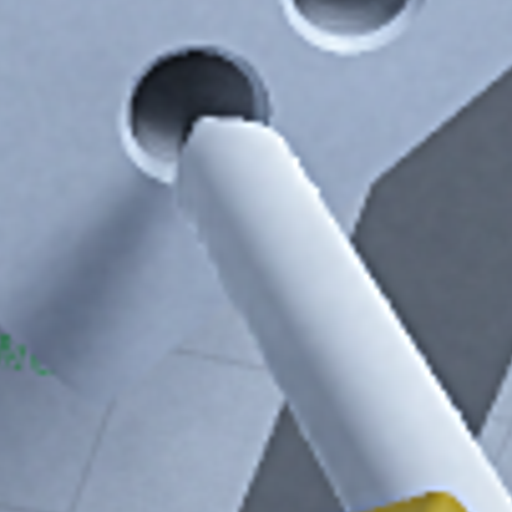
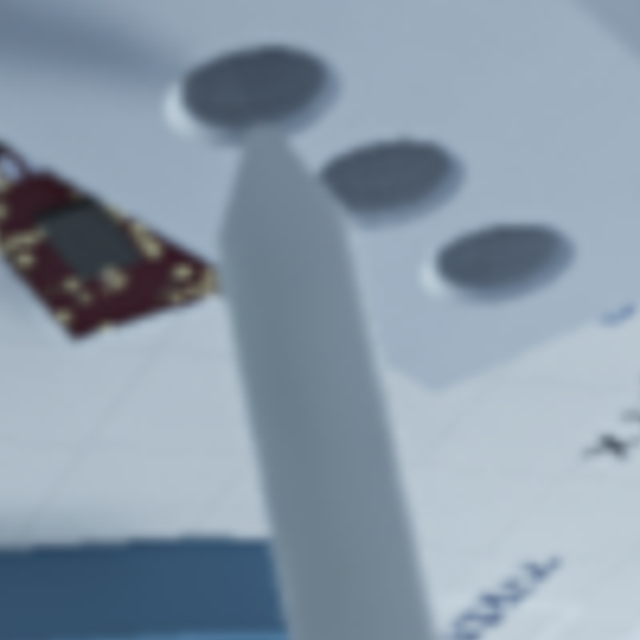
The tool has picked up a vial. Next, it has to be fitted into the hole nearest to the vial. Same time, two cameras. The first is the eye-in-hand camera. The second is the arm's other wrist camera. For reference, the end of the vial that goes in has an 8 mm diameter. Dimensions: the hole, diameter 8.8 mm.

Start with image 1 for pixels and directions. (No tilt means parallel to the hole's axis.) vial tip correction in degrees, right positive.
2
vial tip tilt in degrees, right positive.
-2
